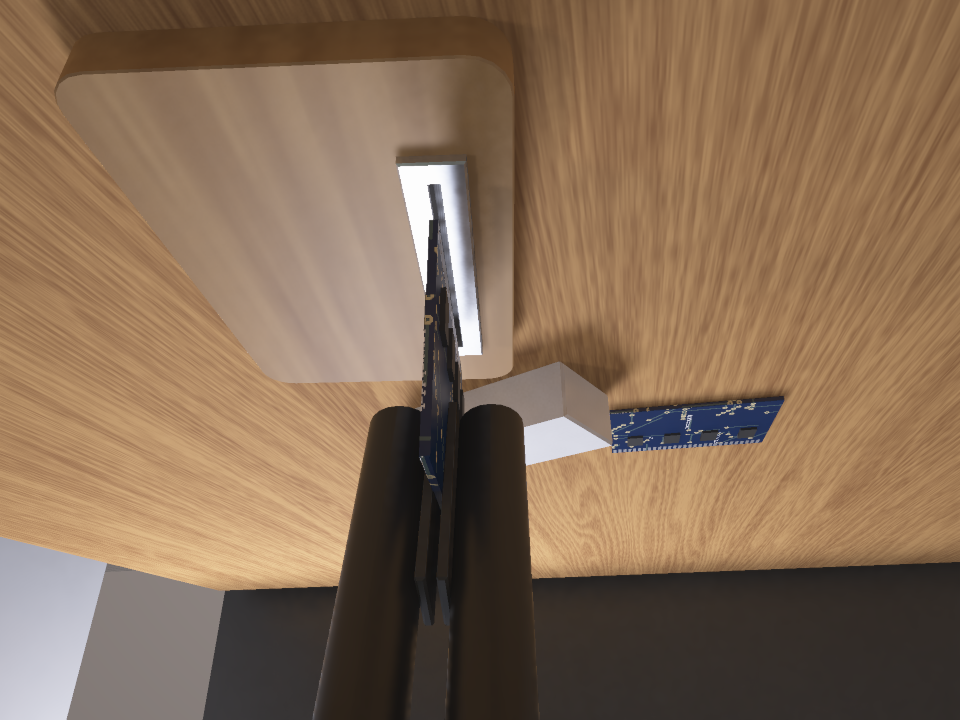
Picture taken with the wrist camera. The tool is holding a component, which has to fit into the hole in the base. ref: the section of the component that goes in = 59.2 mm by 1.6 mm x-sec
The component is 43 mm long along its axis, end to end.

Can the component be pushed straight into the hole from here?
Yes. It's lined up and straight, so push it straight in.
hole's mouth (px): (448, 281)
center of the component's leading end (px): (448, 310)
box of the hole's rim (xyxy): [428, 187, 462, 345]
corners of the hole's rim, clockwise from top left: (428, 187), (439, 187), (462, 345), (454, 345)
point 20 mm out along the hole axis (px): (446, 362)
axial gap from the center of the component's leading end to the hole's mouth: 8 mm
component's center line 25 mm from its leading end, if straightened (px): (446, 418)
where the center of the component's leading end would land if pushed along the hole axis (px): (449, 281)
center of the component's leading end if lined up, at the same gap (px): (448, 310)
